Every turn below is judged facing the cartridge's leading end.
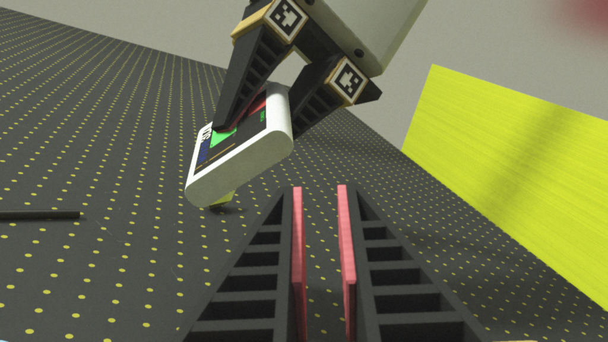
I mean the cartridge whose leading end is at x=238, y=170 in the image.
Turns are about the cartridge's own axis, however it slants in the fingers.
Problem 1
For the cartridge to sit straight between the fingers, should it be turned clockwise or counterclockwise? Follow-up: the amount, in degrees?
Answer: Counterclockwise, 9.8°
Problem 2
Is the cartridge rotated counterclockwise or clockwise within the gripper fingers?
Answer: Clockwise
